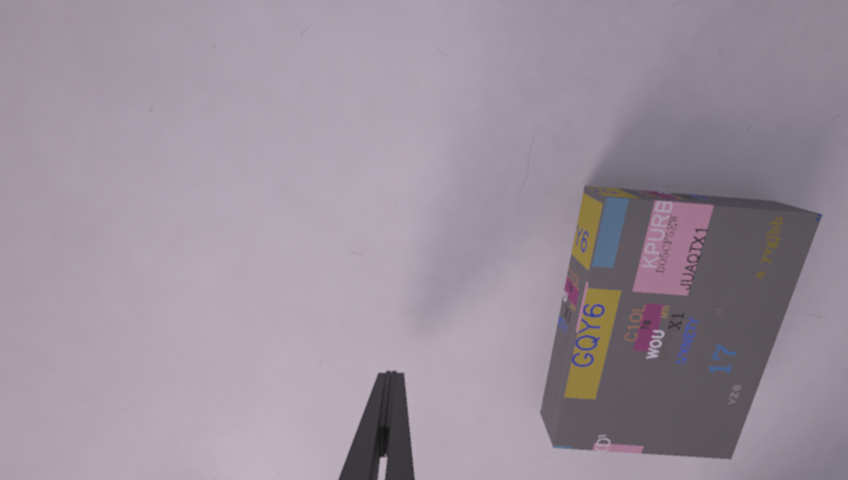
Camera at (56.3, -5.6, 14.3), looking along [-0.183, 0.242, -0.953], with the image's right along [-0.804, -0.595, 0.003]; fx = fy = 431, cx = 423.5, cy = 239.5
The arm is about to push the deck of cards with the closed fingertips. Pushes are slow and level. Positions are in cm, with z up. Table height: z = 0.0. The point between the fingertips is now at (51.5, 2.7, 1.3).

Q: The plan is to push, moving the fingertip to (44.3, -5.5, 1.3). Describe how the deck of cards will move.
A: It slides along with almost no turn.
